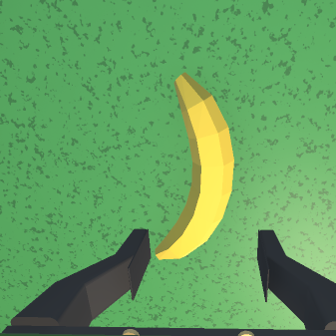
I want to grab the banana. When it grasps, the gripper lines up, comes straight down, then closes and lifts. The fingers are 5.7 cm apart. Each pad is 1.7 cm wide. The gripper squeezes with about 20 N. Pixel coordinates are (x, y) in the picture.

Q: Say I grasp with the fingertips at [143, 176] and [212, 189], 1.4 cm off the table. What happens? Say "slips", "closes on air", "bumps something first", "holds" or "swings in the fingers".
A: bumps something first
